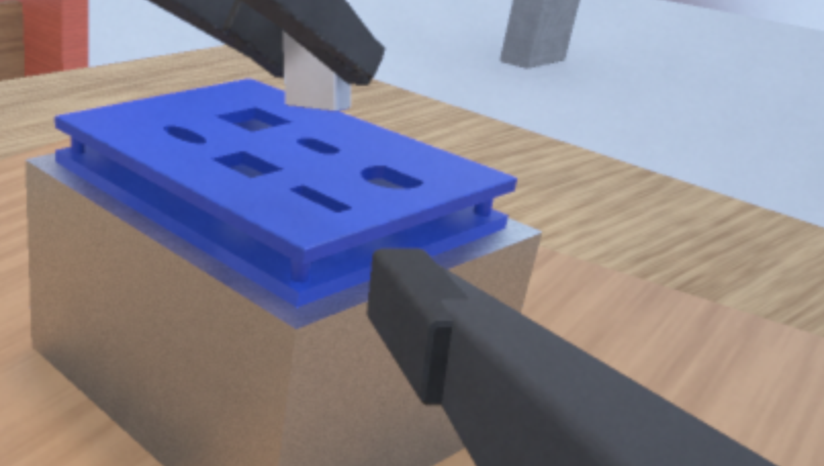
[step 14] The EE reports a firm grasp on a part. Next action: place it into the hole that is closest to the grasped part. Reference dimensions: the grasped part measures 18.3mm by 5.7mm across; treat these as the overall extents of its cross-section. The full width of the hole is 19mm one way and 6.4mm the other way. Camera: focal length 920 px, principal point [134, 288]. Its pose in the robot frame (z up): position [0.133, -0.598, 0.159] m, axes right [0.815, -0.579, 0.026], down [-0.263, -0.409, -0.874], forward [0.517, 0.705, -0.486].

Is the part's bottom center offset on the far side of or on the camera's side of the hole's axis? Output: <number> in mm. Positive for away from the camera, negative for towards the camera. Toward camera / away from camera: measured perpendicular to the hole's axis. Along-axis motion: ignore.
-4
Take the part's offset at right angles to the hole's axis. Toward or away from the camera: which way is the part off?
Toward the camera
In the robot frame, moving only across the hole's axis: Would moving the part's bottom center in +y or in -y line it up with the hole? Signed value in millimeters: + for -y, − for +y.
0
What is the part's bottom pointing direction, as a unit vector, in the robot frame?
[0.01, -0.18, -0.98]
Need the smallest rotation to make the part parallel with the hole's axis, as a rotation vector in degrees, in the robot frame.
[10, 1, 0]
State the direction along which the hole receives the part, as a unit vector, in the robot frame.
[0.00, 0.00, -1.00]
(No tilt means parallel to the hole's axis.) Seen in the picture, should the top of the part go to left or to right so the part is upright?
right
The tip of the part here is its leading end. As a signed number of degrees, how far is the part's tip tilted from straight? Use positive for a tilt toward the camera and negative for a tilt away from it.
+7°
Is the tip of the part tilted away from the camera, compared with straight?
No
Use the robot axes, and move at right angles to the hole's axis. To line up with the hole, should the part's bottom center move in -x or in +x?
+x
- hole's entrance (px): [319, 198]
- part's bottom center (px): [317, 107]
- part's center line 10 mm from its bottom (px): [316, 67]
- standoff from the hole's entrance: 26 mm
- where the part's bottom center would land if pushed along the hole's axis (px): [305, 202]
